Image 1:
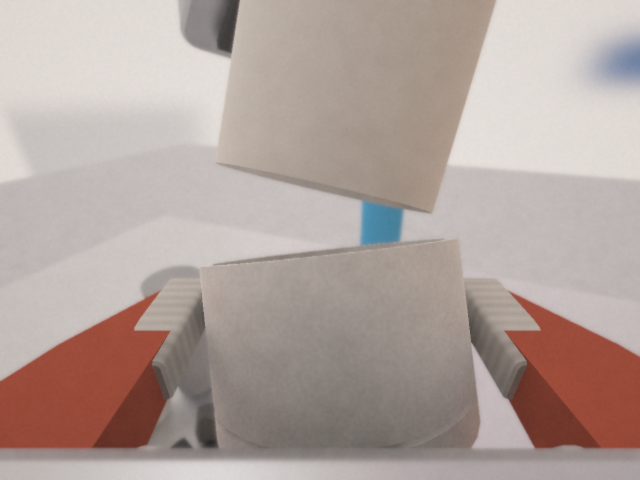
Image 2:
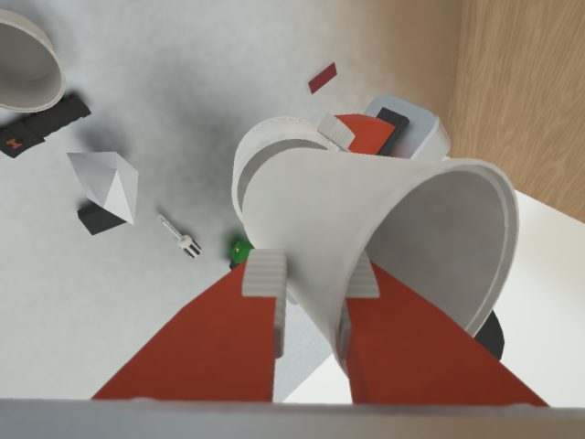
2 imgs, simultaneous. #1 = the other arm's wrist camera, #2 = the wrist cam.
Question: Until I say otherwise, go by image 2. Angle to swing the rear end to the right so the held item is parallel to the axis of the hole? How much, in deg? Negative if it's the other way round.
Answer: -20
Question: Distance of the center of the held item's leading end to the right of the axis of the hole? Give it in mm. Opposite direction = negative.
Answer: 0.6
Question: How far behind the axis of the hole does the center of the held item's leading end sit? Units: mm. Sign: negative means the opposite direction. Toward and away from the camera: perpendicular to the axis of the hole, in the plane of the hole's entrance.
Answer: -0.6
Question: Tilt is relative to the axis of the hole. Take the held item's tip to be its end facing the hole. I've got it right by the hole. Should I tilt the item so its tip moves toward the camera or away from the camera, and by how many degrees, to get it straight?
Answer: Tip toward the camera, 6°
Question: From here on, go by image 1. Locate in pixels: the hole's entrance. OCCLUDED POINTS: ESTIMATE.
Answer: (327, 251)
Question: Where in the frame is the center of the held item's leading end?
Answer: (324, 189)
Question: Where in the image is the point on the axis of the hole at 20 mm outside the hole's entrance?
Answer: (318, 170)
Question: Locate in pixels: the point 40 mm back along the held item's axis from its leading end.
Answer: (363, 18)
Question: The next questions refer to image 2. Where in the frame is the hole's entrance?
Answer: (293, 194)
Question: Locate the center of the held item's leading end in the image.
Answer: (299, 207)
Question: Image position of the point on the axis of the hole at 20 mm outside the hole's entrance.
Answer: (300, 214)
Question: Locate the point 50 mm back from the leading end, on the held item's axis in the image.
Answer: (377, 252)
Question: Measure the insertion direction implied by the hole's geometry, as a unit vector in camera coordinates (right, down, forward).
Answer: [-0.15, -0.51, 0.85]
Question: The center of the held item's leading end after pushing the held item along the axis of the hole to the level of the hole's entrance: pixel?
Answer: (294, 192)
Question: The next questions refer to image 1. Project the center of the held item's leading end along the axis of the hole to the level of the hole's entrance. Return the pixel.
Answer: (331, 250)
